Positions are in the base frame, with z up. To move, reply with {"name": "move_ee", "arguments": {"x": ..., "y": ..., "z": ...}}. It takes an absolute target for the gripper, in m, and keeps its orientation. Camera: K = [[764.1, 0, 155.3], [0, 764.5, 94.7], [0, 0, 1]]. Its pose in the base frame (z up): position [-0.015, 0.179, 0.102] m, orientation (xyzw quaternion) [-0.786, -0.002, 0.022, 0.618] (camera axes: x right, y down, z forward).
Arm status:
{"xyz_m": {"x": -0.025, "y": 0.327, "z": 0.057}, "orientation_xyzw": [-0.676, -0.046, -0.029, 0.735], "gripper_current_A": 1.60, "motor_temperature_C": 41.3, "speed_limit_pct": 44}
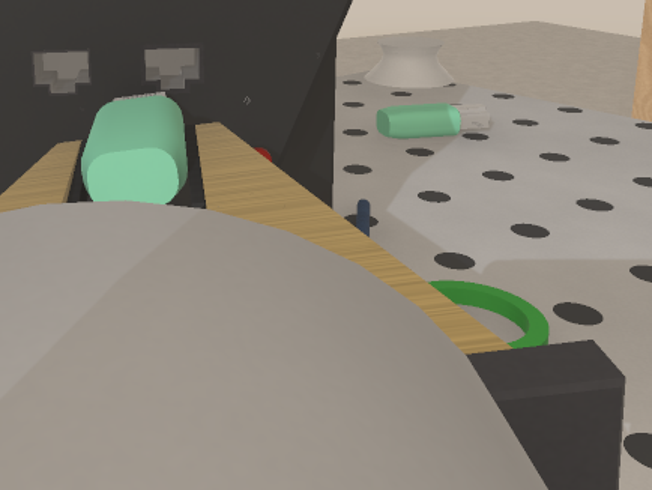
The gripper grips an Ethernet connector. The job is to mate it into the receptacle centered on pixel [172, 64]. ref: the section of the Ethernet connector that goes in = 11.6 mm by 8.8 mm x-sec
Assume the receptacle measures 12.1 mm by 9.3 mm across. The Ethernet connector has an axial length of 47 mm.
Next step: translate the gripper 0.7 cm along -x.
{"name": "move_ee", "arguments": {"x": -0.032, "y": 0.327, "z": 0.057}}
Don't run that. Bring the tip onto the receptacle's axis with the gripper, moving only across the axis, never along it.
{"name": "move_ee", "arguments": {"x": -0.018, "y": 0.327, "z": 0.067}}
